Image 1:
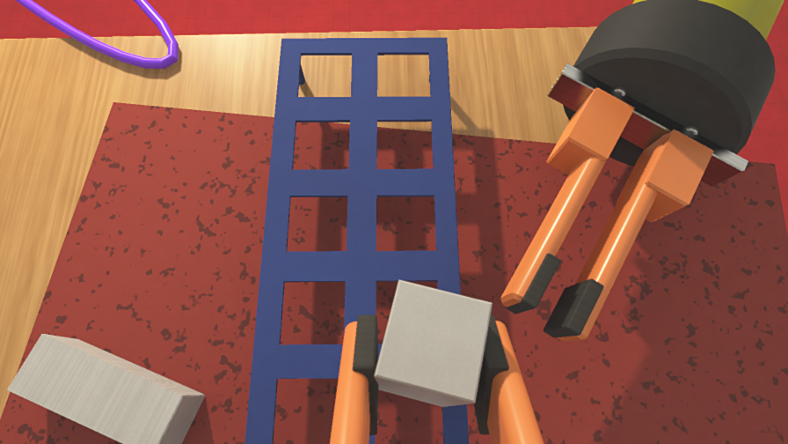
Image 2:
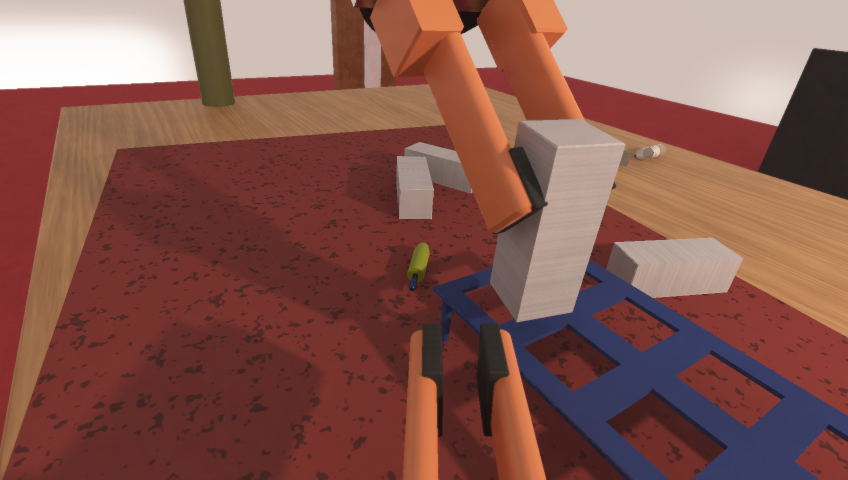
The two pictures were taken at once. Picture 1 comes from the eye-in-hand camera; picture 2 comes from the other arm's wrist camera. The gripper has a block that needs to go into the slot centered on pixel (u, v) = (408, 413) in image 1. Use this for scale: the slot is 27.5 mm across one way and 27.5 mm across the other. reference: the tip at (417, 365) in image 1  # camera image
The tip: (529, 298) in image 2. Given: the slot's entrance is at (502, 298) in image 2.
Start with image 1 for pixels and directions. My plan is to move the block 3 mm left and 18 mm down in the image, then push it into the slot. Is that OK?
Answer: Not yet. Swing the block's rear end 2.5° down in the image, pivoting on its tip. Turn it 14.5° counterclockwise, as seen from its rear end. Then make that move, and slide it straight in.

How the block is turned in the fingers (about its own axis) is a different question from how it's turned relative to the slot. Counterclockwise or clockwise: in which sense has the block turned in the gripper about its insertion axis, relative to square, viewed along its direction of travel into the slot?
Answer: Clockwise

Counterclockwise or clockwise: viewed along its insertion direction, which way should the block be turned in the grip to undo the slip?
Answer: It should be turned counterclockwise in the grip.
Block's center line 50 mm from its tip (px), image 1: (428, 349)
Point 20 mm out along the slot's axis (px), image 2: (508, 262)
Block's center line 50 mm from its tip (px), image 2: (555, 190)
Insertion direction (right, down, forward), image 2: [-0.06, 0.87, 0.49]
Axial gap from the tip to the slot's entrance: 14 mm
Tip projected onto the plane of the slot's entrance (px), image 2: (524, 323)
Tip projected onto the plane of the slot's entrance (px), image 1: (416, 366)

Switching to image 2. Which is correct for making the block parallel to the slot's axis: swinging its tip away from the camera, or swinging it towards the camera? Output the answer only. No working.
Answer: Towards

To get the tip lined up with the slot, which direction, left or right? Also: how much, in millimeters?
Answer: Left, 11 mm

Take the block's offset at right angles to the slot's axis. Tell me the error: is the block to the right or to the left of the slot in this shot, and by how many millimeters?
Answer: To the right, 11 millimeters
